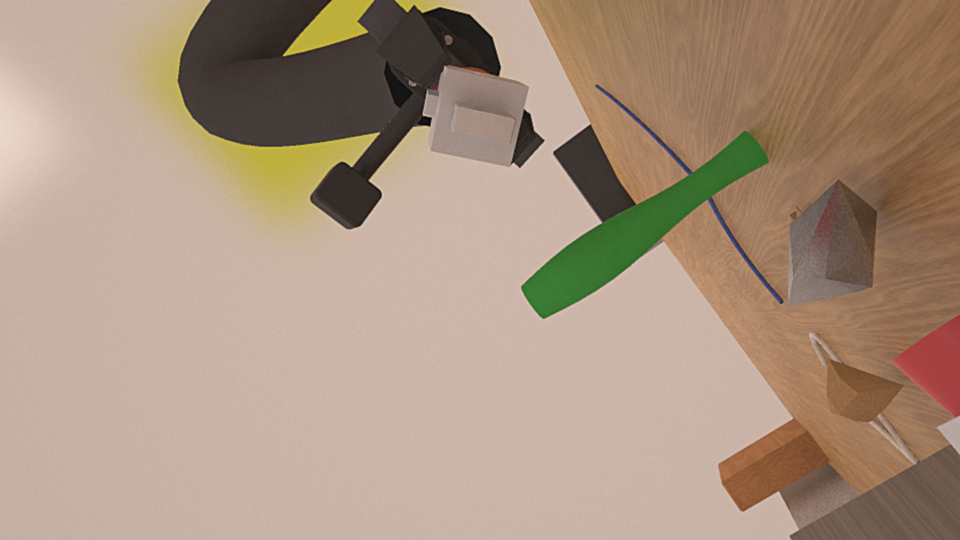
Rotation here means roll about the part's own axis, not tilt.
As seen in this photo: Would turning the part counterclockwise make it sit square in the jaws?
no
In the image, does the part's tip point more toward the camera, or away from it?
toward
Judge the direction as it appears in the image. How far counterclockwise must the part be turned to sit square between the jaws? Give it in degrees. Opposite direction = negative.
-30
